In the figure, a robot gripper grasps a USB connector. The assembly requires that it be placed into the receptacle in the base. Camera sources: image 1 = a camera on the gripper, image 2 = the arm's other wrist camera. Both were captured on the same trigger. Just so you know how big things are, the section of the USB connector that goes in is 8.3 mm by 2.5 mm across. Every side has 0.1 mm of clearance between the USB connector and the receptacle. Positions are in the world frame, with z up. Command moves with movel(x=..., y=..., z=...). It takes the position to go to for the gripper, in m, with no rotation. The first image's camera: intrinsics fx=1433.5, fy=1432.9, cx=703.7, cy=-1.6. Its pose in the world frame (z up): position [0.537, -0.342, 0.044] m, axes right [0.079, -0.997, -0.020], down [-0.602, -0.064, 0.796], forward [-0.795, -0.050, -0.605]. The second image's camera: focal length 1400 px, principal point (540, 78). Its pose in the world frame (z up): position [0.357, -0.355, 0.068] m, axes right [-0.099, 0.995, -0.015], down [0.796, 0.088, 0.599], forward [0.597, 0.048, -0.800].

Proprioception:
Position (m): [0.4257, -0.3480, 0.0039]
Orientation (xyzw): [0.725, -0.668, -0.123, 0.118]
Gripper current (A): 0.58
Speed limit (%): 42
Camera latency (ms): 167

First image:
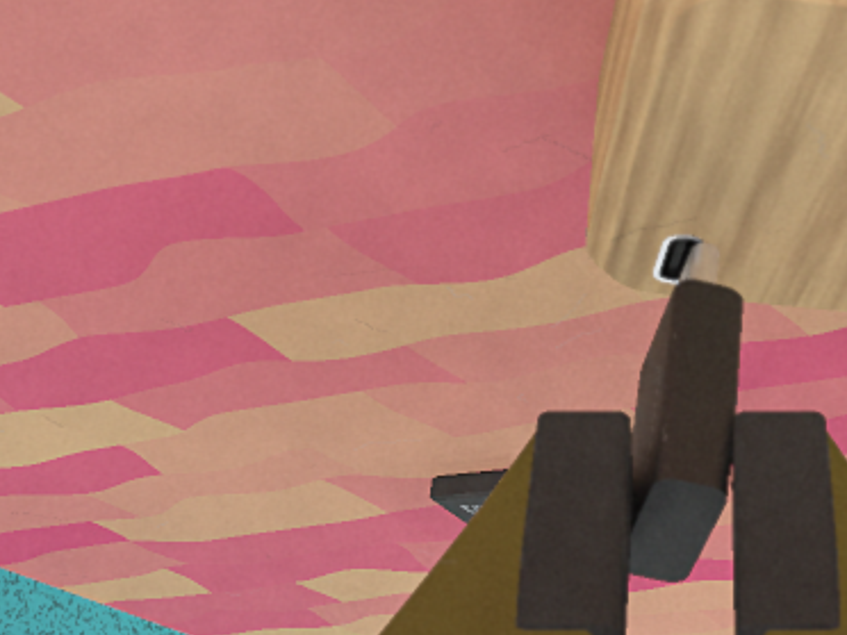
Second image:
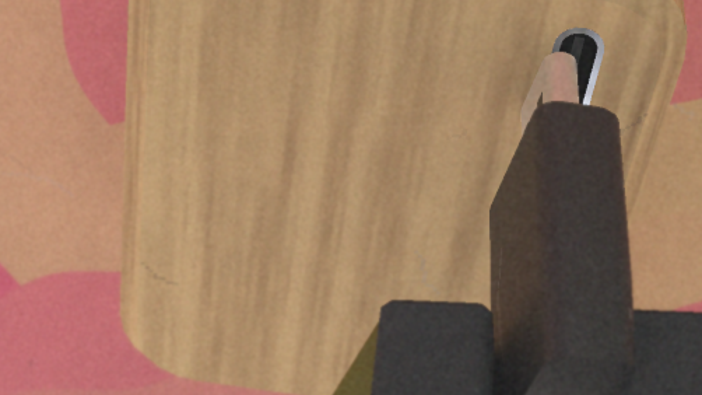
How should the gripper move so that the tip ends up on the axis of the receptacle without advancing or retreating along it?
movel(x=0.4257, y=-0.3463, z=0.0039)
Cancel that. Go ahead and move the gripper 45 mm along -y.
movel(x=0.4257, y=-0.3930, z=0.0039)
